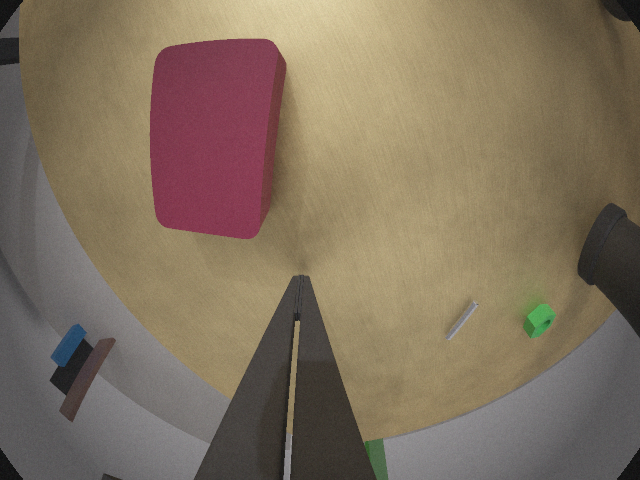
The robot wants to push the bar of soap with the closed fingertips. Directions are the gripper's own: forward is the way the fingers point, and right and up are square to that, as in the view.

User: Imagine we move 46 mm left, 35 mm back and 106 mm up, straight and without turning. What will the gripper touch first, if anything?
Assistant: The bar of soap

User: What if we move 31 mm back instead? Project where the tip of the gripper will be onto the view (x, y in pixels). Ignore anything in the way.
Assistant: (297, 322)

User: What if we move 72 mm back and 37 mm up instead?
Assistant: (273, 351)
